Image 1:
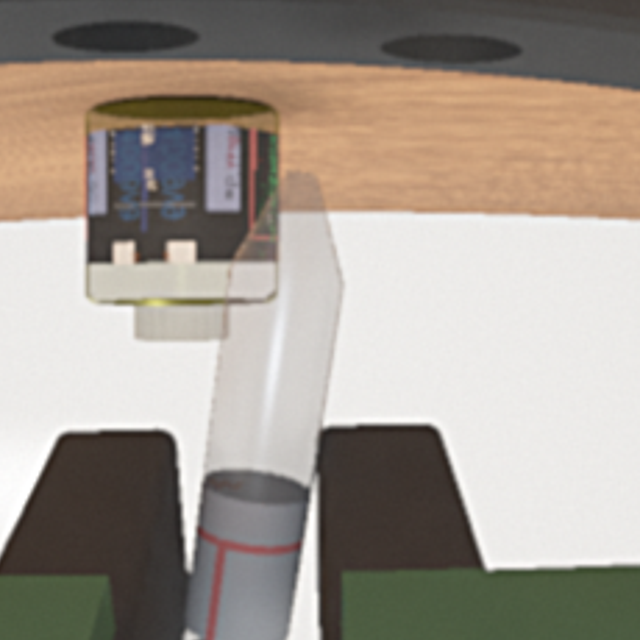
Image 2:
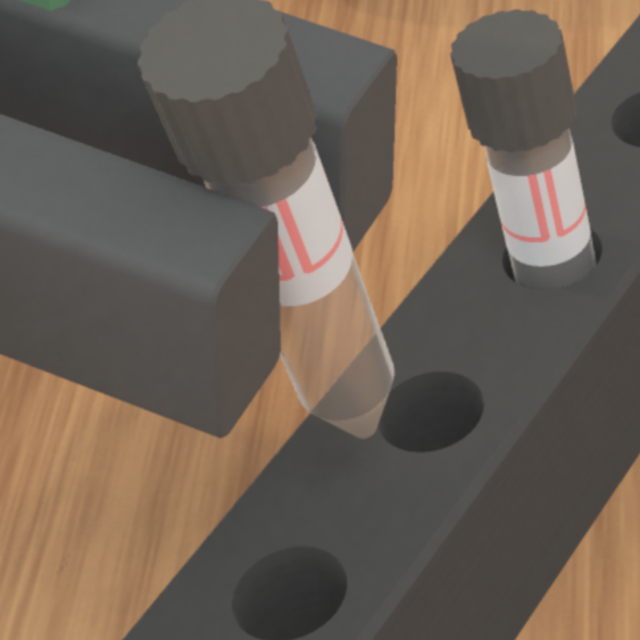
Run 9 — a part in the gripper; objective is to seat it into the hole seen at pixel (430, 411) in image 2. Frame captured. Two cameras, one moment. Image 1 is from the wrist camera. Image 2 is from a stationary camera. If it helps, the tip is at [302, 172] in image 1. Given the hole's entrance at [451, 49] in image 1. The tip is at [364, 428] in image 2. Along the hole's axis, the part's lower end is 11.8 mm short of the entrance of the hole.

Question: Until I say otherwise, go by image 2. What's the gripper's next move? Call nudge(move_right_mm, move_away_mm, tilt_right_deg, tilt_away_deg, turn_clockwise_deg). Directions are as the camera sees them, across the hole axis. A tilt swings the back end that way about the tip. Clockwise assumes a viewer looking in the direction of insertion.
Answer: nudge(7.8, 11.1, 2, 9, 0)
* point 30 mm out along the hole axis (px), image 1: [446, 372]
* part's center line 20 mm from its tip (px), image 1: [271, 384]
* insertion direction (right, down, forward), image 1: [0.01, -0.98, -0.22]
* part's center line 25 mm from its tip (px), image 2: [311, 293]
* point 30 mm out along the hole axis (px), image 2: [376, 227]
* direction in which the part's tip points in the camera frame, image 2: [0.13, 0.63, 0.77]
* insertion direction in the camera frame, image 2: [0.14, 0.73, 0.66]
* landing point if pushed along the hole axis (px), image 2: [387, 496]
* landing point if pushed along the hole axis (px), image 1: [303, 46]
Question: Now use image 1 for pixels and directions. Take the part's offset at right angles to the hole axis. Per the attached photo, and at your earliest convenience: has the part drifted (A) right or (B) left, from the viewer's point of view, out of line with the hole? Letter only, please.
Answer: B
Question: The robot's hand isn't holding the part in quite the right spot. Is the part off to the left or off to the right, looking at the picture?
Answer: It's off to the left.
